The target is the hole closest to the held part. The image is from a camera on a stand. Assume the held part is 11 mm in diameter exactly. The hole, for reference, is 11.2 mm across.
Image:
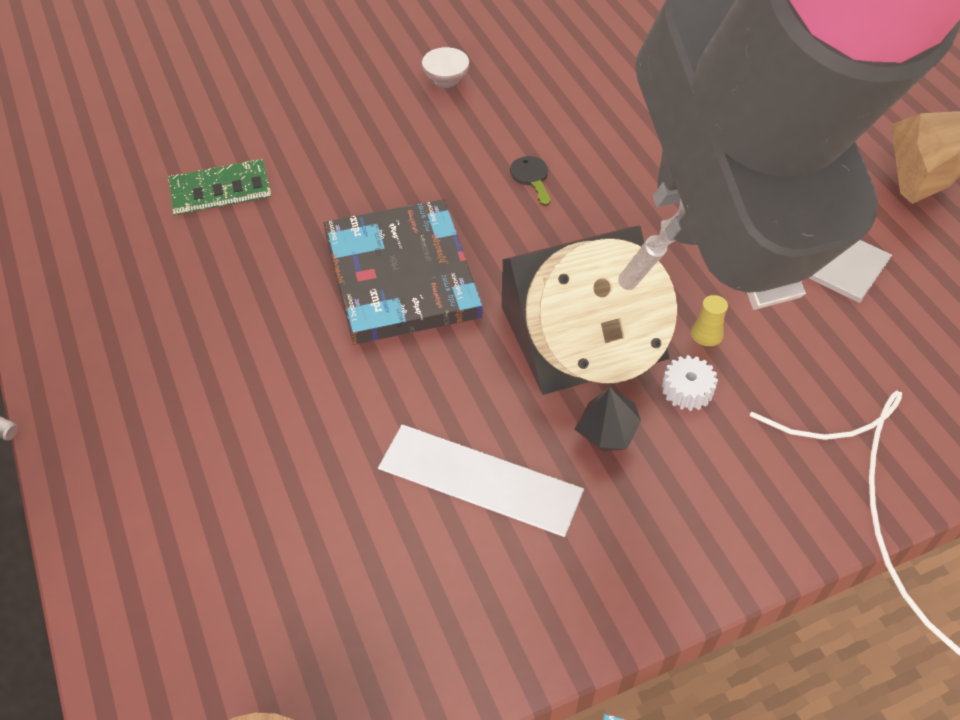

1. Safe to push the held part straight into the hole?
Not yet. Swing the held part's tail end 19° toward the bottom of the picture and 5° further from the camera, pivoting on its leading end. Shift the held part 4.0 mm toward the bottom of the picture and 1.6 mm further from the camera. Then slide it straight in.

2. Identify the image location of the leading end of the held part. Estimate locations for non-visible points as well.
[627, 281]

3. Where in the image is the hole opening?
[603, 287]

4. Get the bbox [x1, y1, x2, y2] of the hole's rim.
[593, 278, 612, 297]

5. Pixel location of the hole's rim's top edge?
[603, 278]

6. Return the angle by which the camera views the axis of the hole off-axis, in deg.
20

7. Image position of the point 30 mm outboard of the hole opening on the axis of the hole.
[621, 288]

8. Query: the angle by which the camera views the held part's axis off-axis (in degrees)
25

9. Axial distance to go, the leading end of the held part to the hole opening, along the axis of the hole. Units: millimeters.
42.7 mm

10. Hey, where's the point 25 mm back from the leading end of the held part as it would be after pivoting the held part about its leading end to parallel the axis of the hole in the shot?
[645, 281]

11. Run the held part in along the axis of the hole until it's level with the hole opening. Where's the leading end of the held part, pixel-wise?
[600, 281]

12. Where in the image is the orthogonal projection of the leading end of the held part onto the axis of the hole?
[630, 288]
